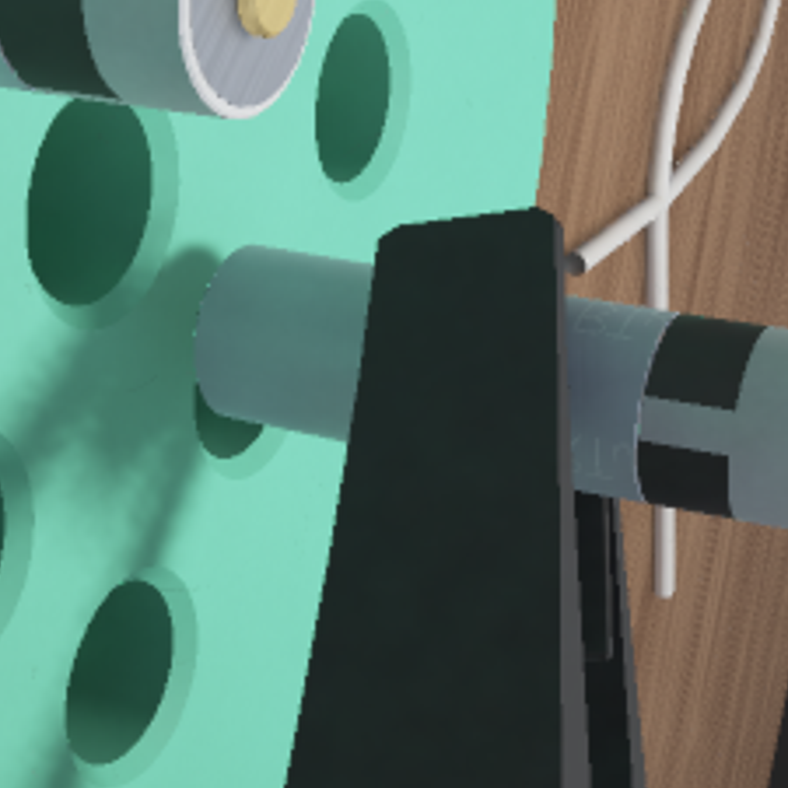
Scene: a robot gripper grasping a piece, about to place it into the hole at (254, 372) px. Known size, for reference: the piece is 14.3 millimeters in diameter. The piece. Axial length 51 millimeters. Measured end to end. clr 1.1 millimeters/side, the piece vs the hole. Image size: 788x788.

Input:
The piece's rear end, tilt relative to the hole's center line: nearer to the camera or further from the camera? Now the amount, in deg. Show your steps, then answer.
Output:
Tip at (238, 329)
30 mm back along its center line: (582, 394)
If it were straight, that would be at (582, 395)
The difference has a component of 0.0 px further from the camera
At about 4.27 px/mm, that's 0.0 / 4.27 = 0.0 mm
Its rear end leans asin(0.0 / 30) = 0° that way
Answer: 0°
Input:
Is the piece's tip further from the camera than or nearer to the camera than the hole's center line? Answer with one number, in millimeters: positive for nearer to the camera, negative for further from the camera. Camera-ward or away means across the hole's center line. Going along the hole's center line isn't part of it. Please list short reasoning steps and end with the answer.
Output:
Tip at (238, 329), hole at (254, 372)
Gap along the axis ≈ 4.4 mm
Pushed straight in, it lands at (193, 320)
Its miss has a component of 70.3 px nearer to the camera
Scale that way ≈ 5.92 px/mm
Offset = 70.3 / 5.92 = 11.9 mm
Answer: 11.9
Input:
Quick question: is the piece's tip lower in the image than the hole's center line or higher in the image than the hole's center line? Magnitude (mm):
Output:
Higher, 3.3 mm
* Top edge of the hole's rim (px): (272, 281)
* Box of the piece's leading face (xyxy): [190, 243, 282, 415]
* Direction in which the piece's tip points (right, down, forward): [-0.93, -0.10, 0.36]
